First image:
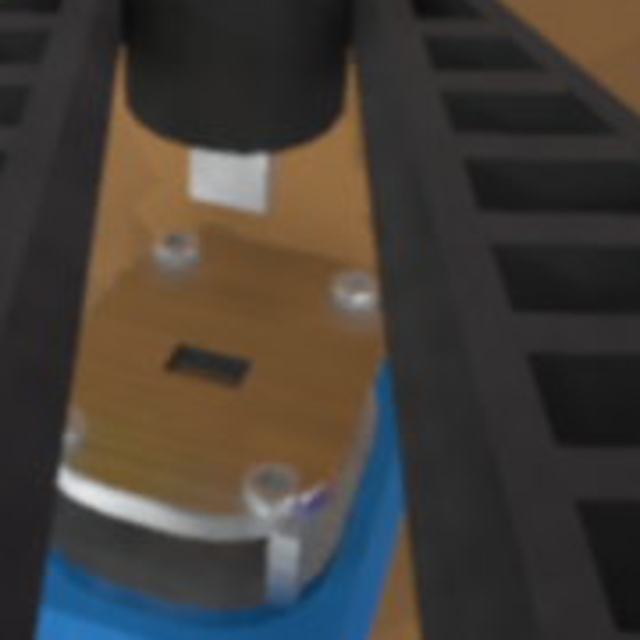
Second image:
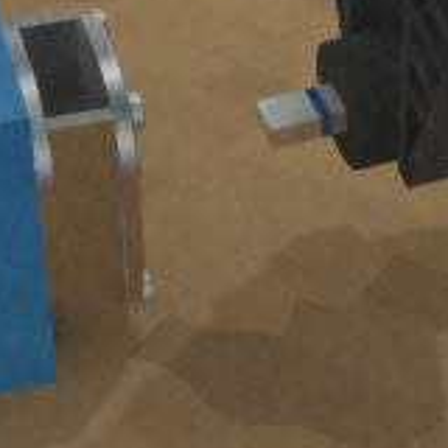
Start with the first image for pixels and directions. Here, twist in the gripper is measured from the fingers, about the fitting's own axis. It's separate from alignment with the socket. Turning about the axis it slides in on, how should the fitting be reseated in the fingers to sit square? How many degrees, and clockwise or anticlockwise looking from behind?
17.9 degrees anticlockwise

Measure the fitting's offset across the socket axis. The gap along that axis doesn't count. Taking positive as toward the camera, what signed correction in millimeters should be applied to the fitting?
-1.8 mm

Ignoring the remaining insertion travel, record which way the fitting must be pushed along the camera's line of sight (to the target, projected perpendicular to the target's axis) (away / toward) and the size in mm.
Away, 1.8 mm

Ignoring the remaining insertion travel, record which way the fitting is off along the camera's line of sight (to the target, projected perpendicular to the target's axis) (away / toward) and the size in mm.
Toward, 1.8 mm

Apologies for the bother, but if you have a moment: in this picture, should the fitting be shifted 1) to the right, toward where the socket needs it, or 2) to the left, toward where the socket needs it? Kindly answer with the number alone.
2

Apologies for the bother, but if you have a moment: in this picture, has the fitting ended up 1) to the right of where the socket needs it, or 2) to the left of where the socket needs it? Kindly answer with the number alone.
1

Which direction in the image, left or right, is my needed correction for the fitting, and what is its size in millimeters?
Left, 2.0 mm

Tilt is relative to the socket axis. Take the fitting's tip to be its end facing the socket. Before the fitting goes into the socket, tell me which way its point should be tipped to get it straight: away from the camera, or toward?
Toward
